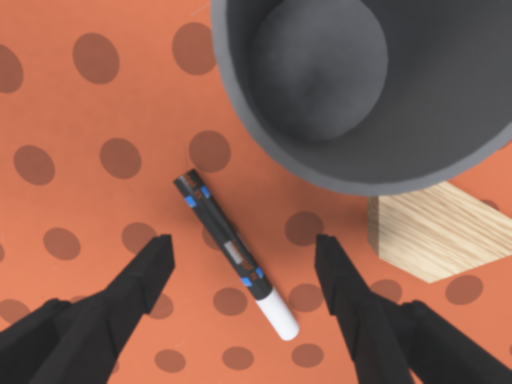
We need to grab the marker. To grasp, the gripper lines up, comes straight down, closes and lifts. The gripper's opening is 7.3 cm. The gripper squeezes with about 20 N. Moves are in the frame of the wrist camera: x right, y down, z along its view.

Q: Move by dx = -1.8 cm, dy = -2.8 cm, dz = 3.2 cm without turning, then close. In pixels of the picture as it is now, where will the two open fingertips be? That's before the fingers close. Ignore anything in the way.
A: (161, 195) and (274, 194)

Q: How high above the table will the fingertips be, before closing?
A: 0.6 cm

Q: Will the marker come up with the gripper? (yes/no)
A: yes
